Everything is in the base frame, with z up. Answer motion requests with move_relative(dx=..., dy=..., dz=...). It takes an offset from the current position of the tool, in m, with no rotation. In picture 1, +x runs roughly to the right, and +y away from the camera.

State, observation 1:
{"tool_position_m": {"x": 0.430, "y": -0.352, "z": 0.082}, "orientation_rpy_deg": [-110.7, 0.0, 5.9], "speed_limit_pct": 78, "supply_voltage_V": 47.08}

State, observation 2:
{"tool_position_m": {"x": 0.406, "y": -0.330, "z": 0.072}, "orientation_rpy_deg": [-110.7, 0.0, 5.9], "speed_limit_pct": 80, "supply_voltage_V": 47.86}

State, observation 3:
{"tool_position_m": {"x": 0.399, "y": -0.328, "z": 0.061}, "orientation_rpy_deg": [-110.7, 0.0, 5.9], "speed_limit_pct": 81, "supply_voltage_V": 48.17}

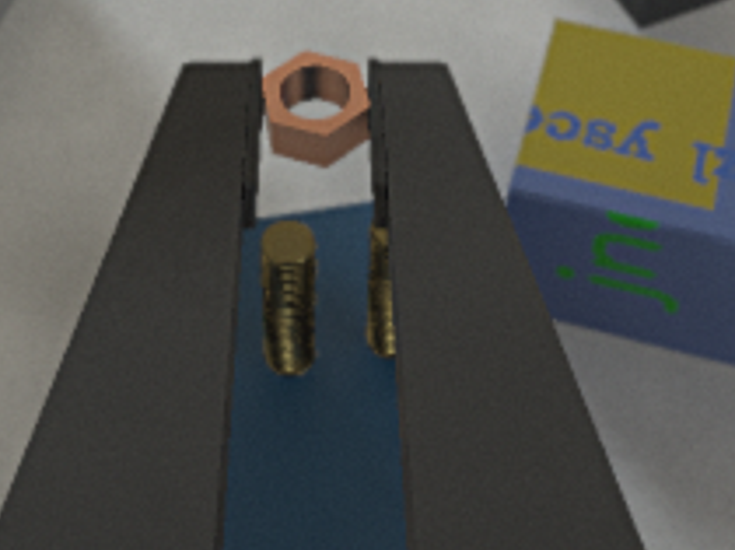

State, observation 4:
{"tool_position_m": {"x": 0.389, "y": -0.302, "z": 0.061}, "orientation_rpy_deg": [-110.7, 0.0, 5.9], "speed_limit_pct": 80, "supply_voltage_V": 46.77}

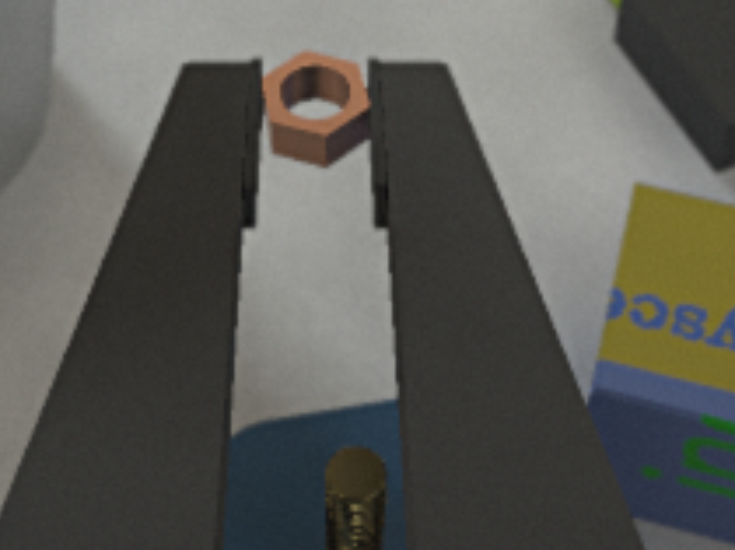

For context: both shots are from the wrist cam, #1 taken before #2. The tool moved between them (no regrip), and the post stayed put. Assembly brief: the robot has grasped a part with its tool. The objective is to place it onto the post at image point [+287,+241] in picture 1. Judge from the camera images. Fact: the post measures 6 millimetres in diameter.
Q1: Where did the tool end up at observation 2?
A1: {"x": 0.406, "y": -0.330, "z": 0.072}
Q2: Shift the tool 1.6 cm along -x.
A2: move_relative(dx=-0.016, dy=0.000, dz=0.000)
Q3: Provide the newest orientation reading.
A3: [-110.7, 0.0, 5.9]
